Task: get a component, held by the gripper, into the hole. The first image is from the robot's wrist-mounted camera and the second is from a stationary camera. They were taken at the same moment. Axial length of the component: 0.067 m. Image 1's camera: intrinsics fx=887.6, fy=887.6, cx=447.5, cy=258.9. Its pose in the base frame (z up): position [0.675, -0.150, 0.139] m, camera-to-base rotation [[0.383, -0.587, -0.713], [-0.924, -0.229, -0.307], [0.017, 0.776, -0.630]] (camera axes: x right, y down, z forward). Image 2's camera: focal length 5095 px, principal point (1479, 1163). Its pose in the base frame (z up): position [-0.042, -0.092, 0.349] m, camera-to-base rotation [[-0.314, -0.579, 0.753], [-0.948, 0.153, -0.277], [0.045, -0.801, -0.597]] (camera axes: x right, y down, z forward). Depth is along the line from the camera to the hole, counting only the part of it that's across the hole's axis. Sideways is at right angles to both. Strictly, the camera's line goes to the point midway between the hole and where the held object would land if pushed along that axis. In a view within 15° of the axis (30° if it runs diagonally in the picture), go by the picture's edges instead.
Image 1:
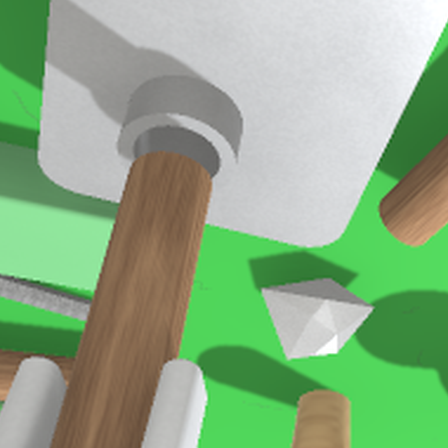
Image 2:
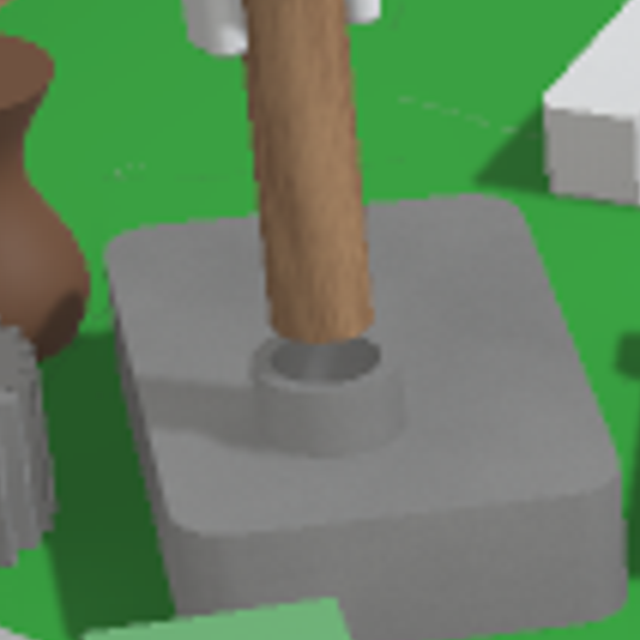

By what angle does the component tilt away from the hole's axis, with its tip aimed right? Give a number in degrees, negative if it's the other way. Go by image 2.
0
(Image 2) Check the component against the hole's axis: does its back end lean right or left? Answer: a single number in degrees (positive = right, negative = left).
0
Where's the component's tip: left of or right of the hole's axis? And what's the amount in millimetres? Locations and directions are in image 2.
0.0 mm
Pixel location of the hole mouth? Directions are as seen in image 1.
(177, 157)
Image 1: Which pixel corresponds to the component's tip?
(171, 180)
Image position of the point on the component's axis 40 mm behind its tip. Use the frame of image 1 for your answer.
(119, 395)
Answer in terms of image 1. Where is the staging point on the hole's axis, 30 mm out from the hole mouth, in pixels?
(141, 302)
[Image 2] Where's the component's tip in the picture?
(321, 319)
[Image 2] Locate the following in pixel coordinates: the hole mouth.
(325, 358)
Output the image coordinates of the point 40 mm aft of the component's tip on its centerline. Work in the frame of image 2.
(294, 29)
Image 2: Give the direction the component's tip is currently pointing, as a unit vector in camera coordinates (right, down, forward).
[-0.05, 0.80, 0.60]
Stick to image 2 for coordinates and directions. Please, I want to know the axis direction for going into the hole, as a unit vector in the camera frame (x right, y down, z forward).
[-0.05, 0.80, 0.60]
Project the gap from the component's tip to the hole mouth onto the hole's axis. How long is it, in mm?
5.5 mm
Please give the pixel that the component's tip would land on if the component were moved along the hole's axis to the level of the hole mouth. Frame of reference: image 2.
(325, 357)
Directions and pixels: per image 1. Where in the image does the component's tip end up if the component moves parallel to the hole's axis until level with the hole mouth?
(177, 156)
